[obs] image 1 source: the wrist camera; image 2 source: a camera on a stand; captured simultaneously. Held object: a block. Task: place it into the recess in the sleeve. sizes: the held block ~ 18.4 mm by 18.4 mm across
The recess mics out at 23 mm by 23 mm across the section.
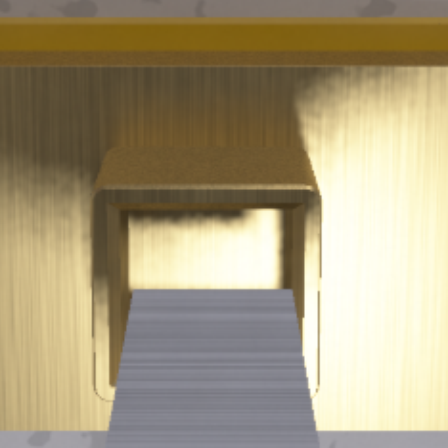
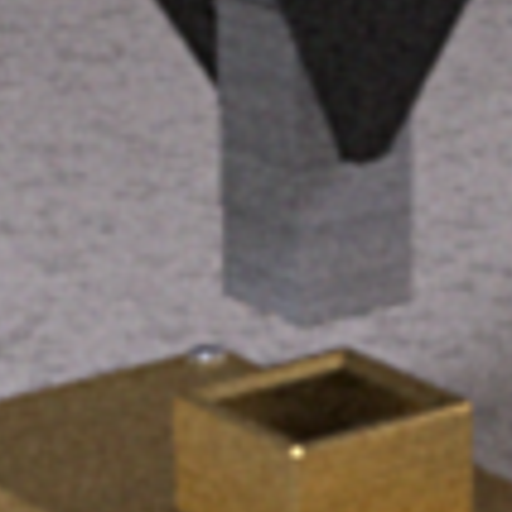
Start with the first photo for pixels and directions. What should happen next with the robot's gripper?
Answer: It's lined up and straight, so guide it straight in.
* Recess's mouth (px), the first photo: (206, 296)
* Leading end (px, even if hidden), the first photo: (212, 361)
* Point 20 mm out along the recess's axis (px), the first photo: (205, 378)
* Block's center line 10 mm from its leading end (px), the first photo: (212, 410)
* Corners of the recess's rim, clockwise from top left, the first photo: (118, 213), (293, 213), (291, 377), (120, 377)
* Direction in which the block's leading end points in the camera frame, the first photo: [0.00, -0.15, 0.99]
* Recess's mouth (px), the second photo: (322, 396)
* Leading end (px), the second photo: (318, 299)
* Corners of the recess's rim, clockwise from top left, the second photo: (205, 391), (341, 356), (440, 400), (302, 438)
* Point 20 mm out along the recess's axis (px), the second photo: (320, 257)
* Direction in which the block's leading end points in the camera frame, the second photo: [0.01, 0.97, 0.22]
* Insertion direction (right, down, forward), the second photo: [0.01, 0.97, 0.22]
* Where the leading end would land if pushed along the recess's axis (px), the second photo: (319, 399)
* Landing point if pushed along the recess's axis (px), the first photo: (212, 304)
